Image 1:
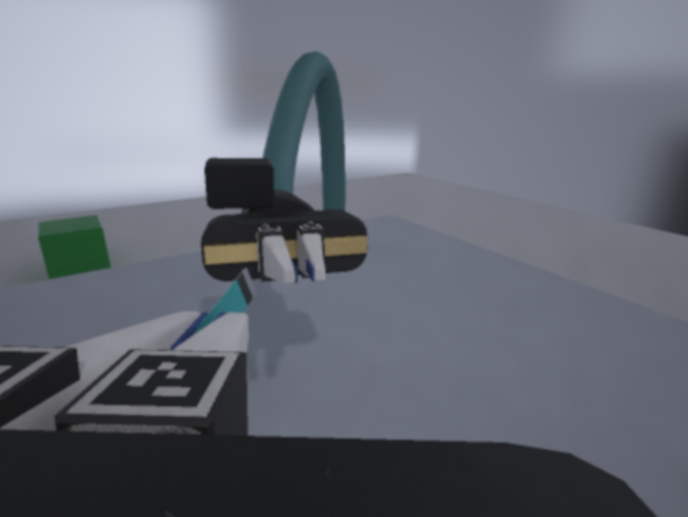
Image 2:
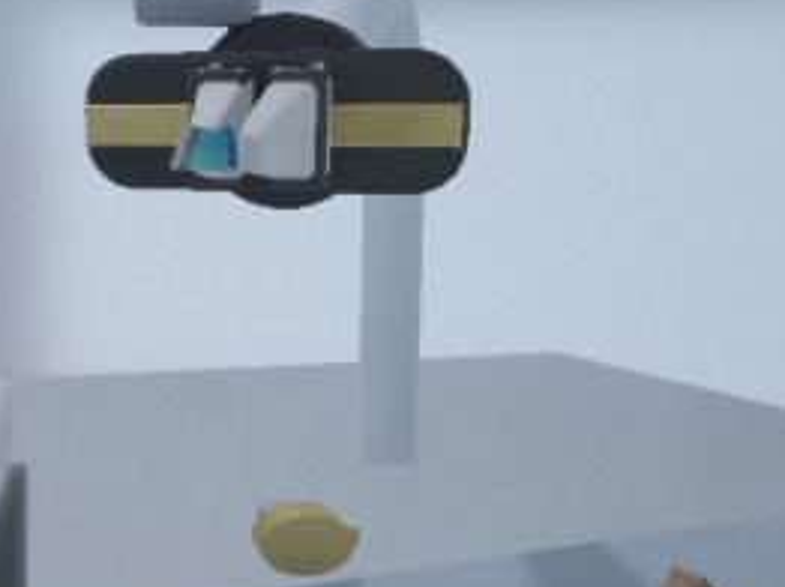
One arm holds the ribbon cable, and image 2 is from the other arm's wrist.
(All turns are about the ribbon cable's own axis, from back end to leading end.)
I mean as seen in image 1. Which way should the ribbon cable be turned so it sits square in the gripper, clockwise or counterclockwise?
Clockwise
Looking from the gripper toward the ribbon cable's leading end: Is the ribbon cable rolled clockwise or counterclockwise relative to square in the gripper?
Counterclockwise
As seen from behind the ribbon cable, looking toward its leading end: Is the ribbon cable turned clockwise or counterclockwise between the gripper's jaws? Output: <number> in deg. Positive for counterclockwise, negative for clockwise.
19
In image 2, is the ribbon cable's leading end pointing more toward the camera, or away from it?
Toward
